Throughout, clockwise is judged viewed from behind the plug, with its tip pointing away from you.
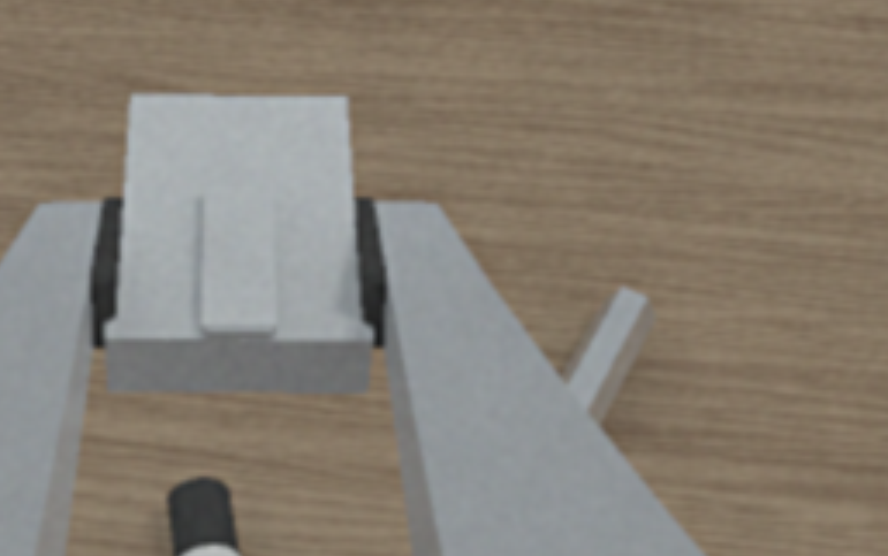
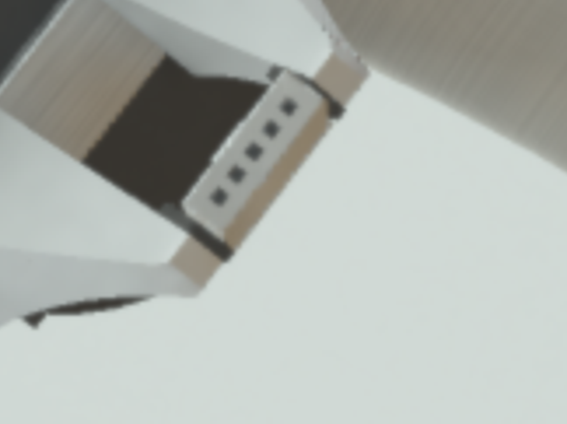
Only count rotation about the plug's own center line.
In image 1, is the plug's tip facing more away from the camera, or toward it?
Away

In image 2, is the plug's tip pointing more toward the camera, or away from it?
Toward

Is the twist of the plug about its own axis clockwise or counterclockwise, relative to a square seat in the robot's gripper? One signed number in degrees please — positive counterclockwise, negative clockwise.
-1
